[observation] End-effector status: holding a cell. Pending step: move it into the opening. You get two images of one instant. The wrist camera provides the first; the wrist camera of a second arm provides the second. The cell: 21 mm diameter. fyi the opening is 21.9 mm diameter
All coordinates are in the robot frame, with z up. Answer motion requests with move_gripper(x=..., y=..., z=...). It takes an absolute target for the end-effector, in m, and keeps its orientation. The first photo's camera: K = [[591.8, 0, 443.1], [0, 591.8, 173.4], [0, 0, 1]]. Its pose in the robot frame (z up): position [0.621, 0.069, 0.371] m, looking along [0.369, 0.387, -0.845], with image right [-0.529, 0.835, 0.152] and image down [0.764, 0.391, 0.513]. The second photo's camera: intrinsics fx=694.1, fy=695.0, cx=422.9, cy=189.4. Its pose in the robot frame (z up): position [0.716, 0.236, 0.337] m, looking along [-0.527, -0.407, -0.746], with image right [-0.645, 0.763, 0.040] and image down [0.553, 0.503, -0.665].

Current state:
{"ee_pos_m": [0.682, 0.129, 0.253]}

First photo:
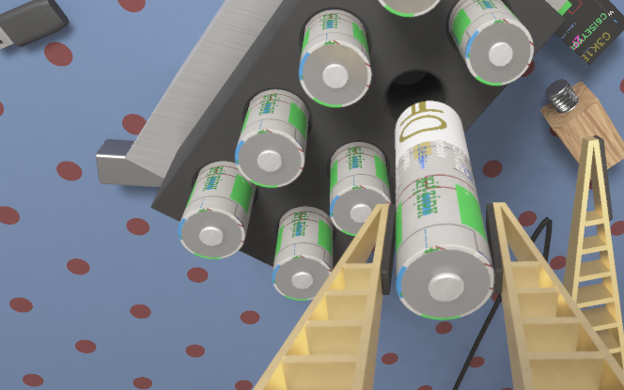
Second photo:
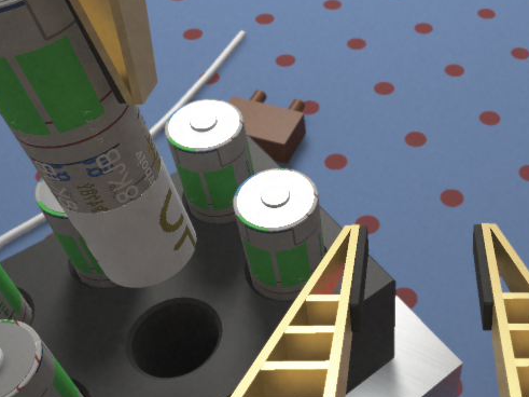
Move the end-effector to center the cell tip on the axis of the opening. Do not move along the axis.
move_gripper(x=0.685, y=0.131, z=0.253)

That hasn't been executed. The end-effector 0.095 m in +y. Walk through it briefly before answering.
Now at [0.682, 0.129, 0.253]
Move by [0.000, 0.095, 0.000]
x: 0.682 + 0.000 = 0.682
y: 0.129 + 0.095 = 0.224
z: 0.253 + 0.000 = 0.253
So: move_gripper(x=0.682, y=0.224, z=0.253)
